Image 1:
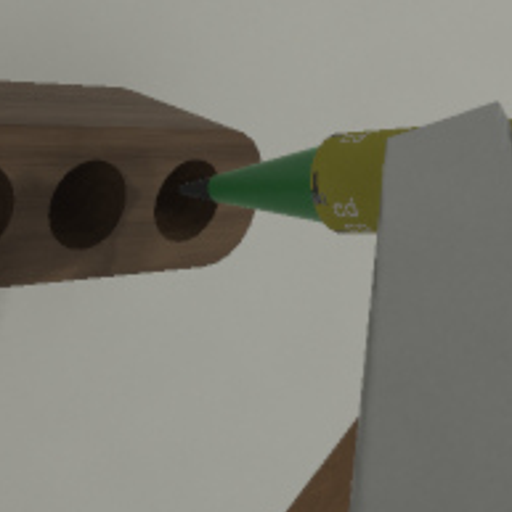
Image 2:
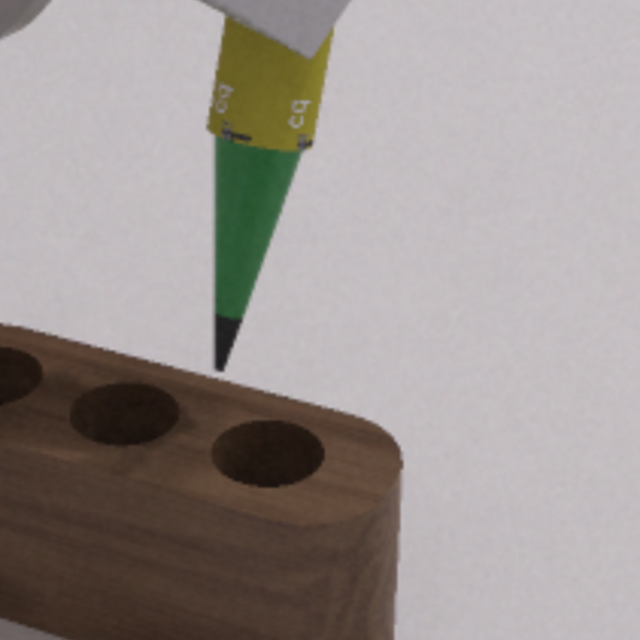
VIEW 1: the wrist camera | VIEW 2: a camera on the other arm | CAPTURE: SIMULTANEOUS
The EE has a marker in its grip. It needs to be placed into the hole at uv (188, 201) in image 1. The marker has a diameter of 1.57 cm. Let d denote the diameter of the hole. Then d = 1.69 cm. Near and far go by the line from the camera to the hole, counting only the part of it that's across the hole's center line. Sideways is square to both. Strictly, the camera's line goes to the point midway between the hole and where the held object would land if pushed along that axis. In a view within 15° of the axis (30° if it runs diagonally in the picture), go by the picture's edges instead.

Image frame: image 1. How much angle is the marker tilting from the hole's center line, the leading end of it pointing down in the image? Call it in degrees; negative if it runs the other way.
19
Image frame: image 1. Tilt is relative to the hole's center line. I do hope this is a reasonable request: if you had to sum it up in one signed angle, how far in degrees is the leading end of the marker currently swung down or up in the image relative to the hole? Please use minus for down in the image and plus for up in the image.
-19°
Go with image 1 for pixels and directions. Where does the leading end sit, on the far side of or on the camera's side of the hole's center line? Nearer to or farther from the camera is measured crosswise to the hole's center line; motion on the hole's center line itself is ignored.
camera's side
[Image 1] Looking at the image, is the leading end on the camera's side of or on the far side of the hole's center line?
camera's side
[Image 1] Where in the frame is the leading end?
(181, 189)
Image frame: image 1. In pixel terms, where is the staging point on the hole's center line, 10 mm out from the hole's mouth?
(223, 217)
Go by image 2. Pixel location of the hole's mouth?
(267, 452)
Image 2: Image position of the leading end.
(218, 370)
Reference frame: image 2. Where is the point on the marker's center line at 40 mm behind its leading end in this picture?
(264, 108)
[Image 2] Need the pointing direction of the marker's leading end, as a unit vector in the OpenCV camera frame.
[-0.17, 0.95, 0.26]
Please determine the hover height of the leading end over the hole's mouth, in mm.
8.6 mm
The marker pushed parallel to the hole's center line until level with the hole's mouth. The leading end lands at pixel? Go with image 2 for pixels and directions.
(219, 417)
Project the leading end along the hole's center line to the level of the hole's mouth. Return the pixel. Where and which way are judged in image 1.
(151, 176)
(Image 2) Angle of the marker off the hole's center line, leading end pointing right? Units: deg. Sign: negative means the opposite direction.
-10
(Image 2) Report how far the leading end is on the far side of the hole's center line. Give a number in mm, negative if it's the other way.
9.3
